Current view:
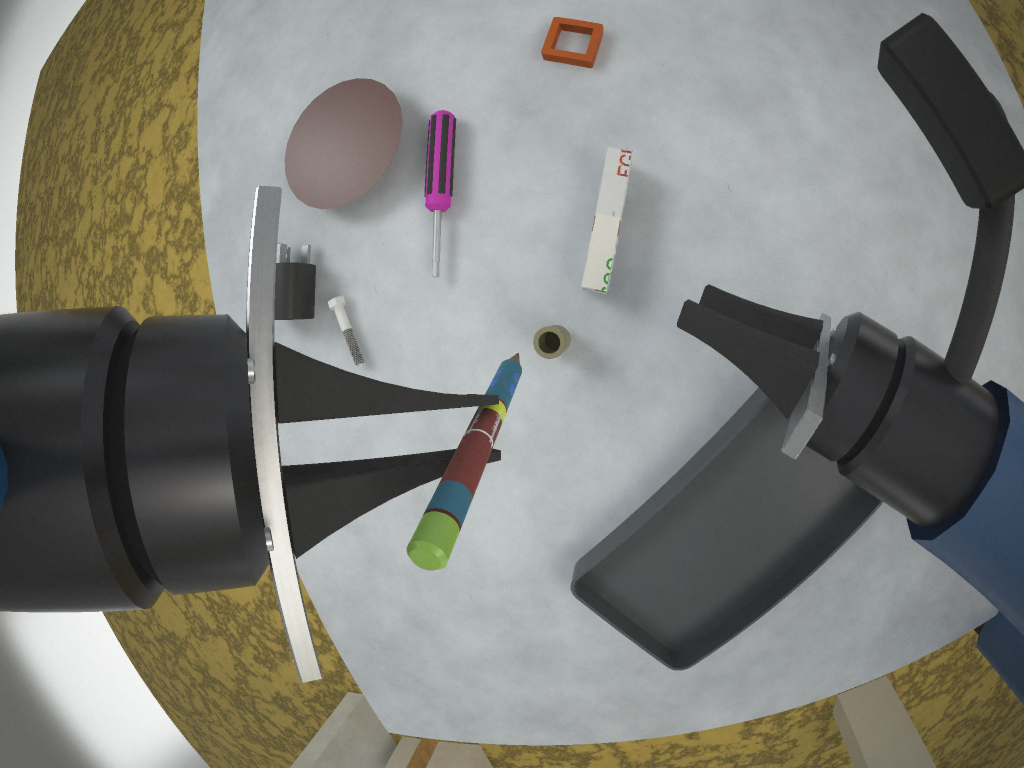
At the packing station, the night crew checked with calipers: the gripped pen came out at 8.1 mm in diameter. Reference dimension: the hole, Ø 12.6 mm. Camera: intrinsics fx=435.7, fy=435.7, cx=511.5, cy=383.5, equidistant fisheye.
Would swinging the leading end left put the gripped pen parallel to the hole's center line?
no

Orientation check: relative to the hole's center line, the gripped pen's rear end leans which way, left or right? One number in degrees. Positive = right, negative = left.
+2

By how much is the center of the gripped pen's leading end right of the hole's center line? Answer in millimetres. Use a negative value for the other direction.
-0.5

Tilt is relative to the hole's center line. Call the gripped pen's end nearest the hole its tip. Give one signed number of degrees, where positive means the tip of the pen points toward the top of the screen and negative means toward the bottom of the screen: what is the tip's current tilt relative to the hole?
16

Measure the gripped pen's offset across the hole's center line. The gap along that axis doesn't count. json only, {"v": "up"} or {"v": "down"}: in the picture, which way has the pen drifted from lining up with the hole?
{"v": "up"}

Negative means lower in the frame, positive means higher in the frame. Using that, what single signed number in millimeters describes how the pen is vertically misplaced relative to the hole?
+1.0 mm
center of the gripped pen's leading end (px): (517, 354)
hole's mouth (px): (549, 342)
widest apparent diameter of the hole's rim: 22 px
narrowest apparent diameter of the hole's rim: 22 px
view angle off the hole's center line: 9°
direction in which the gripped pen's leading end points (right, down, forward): [0.18, -0.43, 0.89]
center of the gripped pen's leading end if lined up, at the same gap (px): (519, 356)
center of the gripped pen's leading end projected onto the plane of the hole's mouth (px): (548, 340)
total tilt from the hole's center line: 16°
